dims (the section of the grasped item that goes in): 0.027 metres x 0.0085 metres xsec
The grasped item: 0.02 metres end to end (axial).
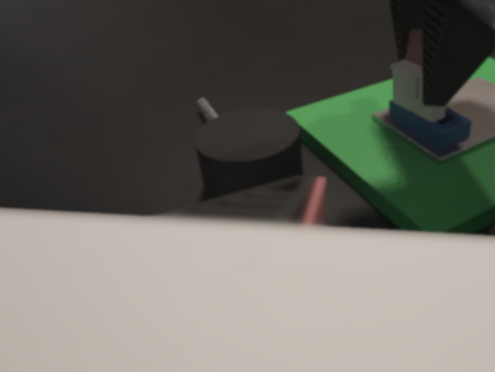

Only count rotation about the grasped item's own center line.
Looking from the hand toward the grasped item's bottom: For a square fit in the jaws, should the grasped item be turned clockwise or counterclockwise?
clockwise

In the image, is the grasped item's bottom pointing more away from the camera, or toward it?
away
